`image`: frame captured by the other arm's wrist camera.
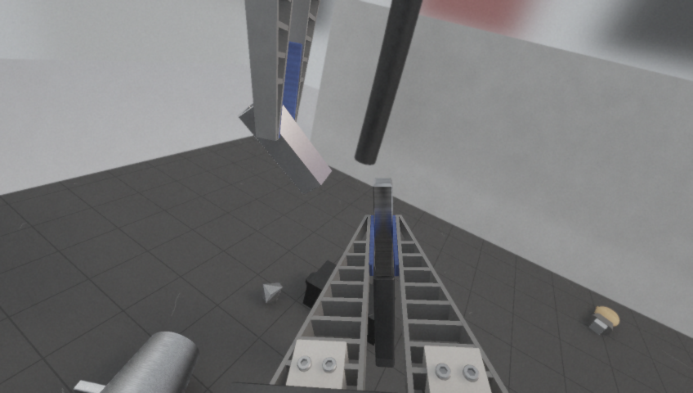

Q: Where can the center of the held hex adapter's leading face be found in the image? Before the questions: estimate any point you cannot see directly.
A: (315, 180)
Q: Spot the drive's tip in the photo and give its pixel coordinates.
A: (382, 180)
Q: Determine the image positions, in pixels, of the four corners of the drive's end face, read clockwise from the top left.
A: (374, 178), (390, 177), (391, 183), (374, 184)
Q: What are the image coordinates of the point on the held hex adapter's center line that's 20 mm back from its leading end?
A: (288, 147)
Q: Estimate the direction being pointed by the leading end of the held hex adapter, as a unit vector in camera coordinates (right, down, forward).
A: [0.53, 0.71, 0.46]
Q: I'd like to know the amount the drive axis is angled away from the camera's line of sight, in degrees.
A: 68 deg
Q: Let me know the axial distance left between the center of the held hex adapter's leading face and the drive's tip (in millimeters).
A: 4.5 mm
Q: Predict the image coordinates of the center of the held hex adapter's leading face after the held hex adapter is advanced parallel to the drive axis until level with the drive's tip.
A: (316, 189)
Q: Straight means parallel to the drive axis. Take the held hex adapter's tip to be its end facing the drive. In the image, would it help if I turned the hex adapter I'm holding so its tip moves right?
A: No
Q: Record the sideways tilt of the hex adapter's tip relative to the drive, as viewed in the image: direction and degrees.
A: Right, 29°
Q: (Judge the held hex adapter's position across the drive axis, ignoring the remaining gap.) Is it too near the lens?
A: Yes
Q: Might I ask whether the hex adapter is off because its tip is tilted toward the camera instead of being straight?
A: No
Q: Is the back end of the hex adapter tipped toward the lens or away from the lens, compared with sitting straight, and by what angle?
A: Toward the lens, 8°
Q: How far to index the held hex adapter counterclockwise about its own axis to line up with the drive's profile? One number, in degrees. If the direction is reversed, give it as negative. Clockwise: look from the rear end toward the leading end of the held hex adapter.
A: 0
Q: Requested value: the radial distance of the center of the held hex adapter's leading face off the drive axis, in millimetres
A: 33.0 mm
